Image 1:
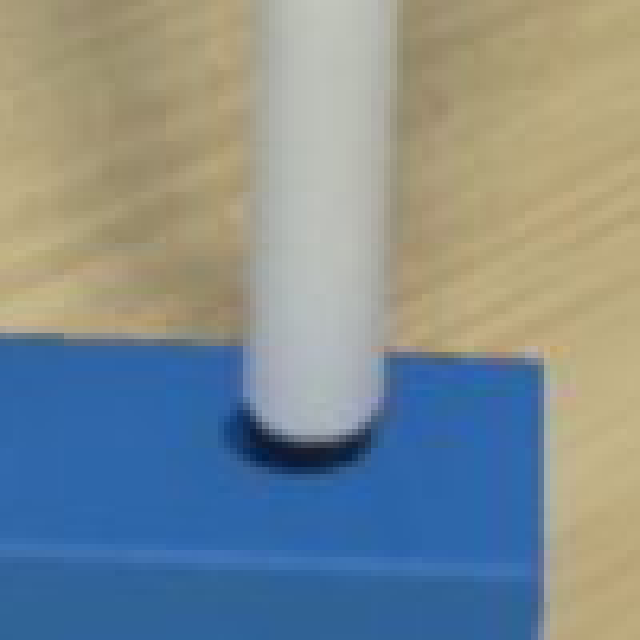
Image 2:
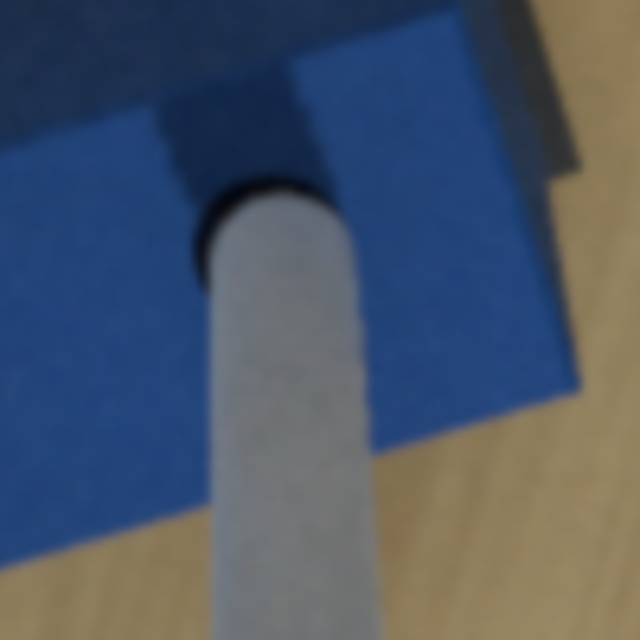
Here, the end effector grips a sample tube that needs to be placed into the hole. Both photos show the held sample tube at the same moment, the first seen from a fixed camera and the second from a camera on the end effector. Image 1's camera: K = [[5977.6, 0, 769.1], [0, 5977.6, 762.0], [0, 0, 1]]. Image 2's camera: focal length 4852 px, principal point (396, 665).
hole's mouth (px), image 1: (298, 433)
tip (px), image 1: (312, 404)
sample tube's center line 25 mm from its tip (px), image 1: (324, 36)
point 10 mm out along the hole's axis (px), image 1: (304, 286)
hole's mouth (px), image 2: (270, 250)
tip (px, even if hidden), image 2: (283, 257)
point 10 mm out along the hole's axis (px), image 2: (270, 304)
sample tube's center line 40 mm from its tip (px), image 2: (294, 543)
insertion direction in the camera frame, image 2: [-0.02, -0.38, 0.92]
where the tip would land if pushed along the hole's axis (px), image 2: (283, 246)
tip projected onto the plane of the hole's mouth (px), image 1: (311, 434)
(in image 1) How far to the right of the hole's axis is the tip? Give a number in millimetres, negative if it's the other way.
1
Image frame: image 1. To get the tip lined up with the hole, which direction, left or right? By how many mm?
left, 1 mm
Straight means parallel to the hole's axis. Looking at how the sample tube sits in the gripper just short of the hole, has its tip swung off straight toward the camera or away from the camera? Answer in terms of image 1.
Its tip has swung 3° away from the camera.
